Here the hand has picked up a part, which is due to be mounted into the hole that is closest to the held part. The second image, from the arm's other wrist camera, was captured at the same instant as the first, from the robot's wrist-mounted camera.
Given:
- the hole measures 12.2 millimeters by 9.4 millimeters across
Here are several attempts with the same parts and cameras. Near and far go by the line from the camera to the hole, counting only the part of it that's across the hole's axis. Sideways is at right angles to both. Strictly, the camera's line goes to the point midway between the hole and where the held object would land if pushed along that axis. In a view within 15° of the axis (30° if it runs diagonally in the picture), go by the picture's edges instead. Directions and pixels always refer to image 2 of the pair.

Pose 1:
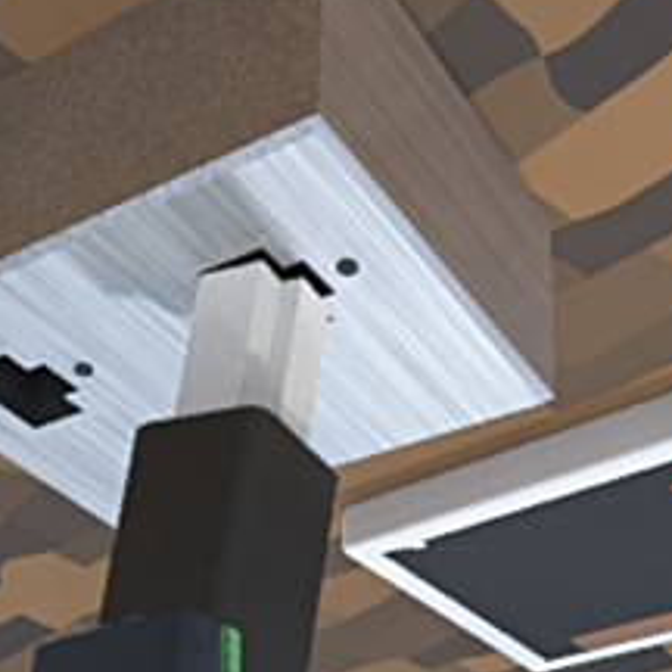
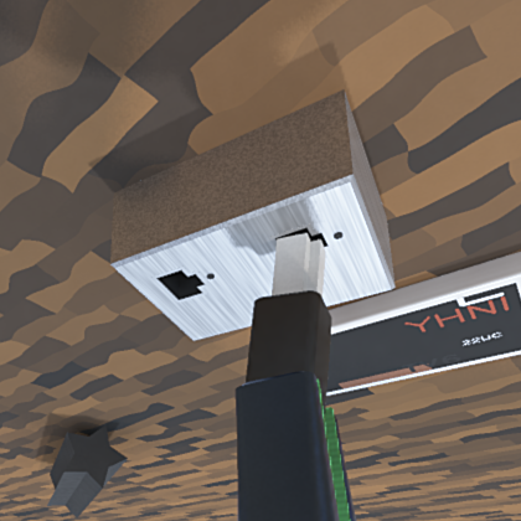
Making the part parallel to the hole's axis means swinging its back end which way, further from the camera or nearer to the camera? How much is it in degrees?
Nearer, 2°

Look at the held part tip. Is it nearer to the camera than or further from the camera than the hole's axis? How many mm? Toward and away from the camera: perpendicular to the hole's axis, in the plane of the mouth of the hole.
0.0 mm
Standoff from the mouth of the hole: 0.6 mm

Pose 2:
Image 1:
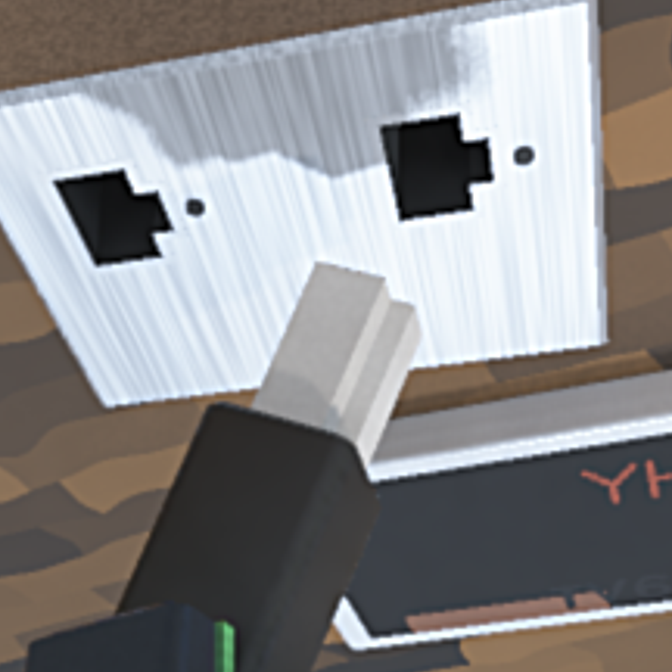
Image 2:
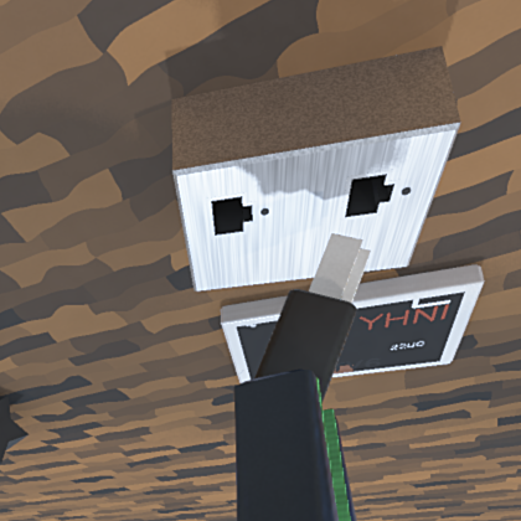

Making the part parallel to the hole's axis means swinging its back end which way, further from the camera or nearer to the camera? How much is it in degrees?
Nearer, 1°
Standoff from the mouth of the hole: 13.8 mm

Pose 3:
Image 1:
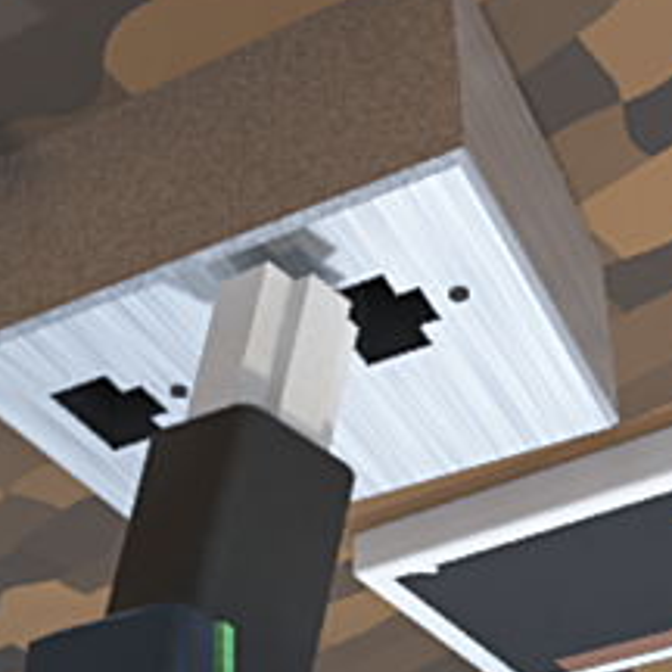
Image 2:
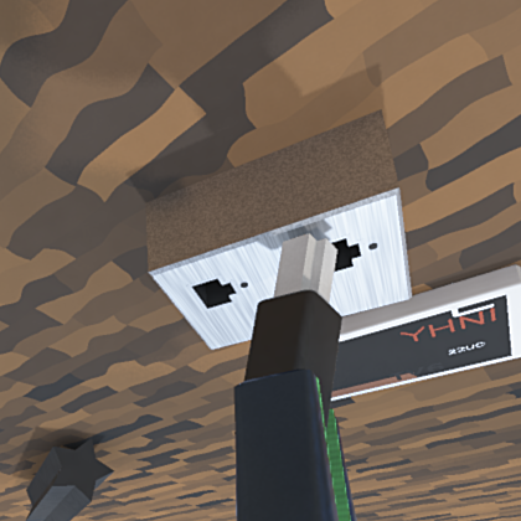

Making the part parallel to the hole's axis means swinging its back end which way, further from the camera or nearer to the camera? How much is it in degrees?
Nearer, 1°

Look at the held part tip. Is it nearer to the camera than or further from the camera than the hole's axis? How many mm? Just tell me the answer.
Nearer, 9.0 mm
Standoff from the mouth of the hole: 2.5 mm

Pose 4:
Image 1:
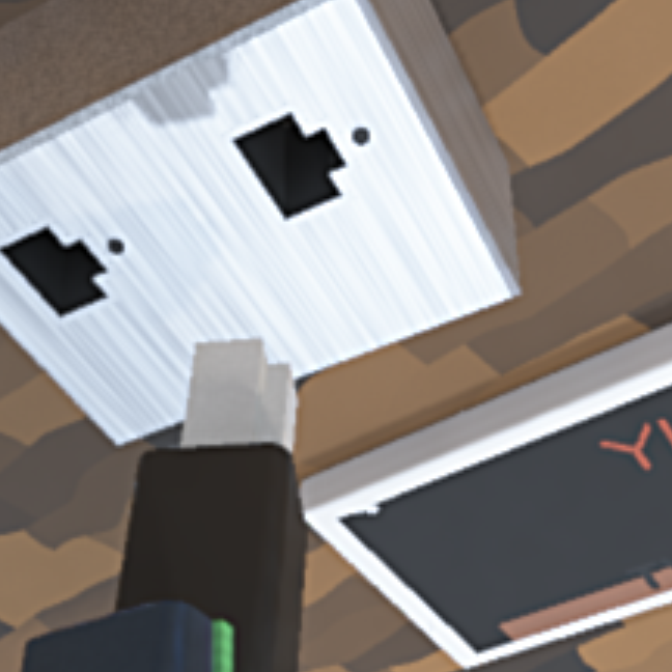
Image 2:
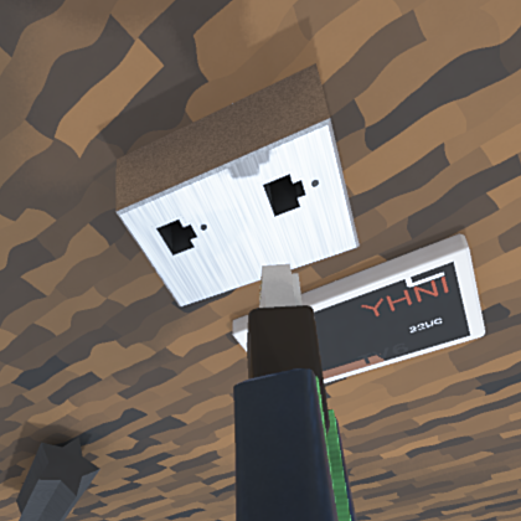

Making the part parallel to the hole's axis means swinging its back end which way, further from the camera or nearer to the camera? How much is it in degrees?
Further, 6°

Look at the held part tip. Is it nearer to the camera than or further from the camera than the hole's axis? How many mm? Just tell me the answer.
Further, 0.5 mm
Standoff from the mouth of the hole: 27.9 mm
